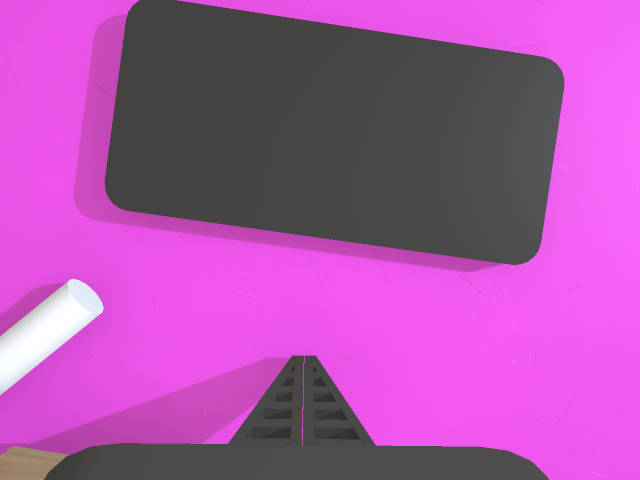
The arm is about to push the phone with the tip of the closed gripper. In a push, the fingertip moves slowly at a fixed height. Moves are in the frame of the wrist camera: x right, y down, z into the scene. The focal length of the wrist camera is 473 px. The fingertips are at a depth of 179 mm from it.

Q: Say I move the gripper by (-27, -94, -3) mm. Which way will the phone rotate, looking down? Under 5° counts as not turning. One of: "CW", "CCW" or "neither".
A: CW
